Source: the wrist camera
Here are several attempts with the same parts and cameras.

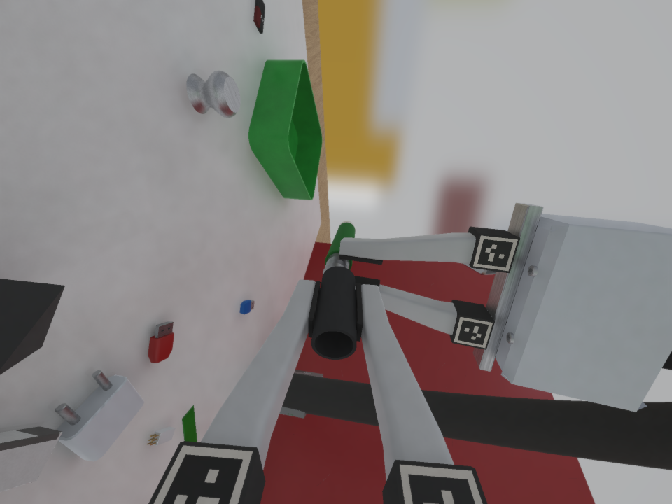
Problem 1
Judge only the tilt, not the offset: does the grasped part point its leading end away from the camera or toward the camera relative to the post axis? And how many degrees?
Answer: 12° toward
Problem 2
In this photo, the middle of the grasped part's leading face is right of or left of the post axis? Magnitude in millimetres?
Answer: 2.1 mm right
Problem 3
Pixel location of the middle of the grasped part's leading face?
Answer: (338, 279)
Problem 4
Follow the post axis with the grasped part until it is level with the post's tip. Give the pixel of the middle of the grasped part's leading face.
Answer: (339, 276)
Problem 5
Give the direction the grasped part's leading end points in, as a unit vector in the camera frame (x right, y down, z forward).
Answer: [0.05, -0.50, 0.86]
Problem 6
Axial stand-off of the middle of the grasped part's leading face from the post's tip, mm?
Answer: 3.5 mm

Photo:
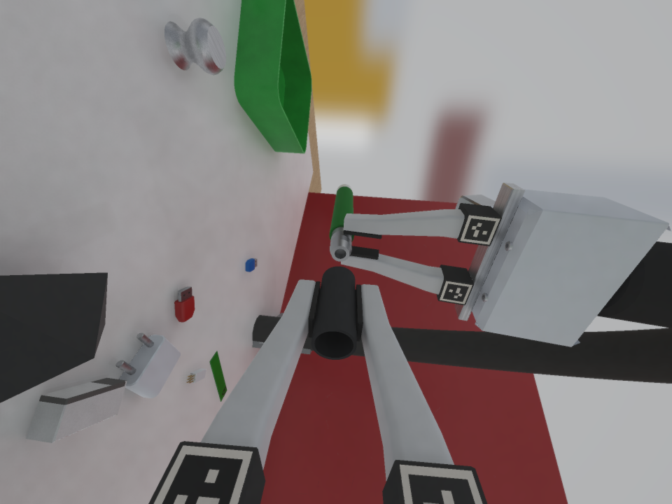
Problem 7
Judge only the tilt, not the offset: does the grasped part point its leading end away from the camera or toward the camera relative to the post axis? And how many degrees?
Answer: 0°
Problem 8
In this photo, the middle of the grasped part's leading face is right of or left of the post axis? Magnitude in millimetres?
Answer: 0.0 mm
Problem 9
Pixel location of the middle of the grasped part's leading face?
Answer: (338, 279)
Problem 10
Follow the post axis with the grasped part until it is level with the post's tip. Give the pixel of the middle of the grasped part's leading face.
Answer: (340, 253)
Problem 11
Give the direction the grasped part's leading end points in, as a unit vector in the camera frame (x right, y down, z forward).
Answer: [0.05, -0.50, 0.86]
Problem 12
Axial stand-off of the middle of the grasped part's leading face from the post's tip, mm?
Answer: 25.4 mm

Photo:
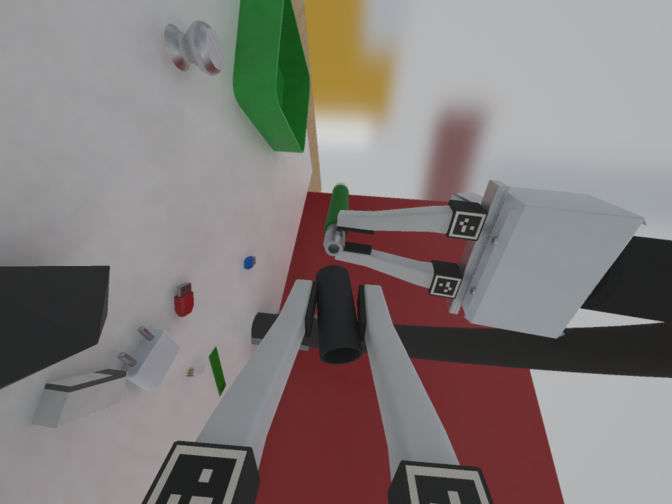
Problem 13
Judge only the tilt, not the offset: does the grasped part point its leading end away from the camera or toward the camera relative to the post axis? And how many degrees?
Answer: 14° toward
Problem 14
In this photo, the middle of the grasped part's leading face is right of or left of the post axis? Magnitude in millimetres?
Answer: 1.0 mm right
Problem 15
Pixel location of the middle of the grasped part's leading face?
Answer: (332, 276)
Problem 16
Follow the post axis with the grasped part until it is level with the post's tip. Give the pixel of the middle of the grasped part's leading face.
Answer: (335, 245)
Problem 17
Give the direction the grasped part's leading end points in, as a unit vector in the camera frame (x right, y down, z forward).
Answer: [-0.10, -0.70, 0.71]
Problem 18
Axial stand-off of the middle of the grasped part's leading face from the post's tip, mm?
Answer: 31.7 mm

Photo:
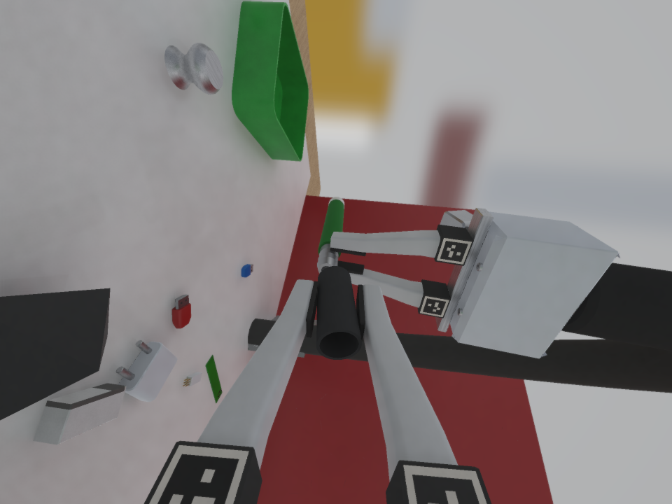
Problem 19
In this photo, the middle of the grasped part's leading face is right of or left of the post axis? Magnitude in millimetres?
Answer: 4.8 mm right
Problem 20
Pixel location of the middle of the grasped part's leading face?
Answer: (334, 279)
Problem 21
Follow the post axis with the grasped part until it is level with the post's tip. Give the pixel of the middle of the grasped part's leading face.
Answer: (337, 250)
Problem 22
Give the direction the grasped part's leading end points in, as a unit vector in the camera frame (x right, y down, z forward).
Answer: [-0.05, -0.51, 0.86]
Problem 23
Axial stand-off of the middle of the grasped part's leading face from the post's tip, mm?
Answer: 29.3 mm
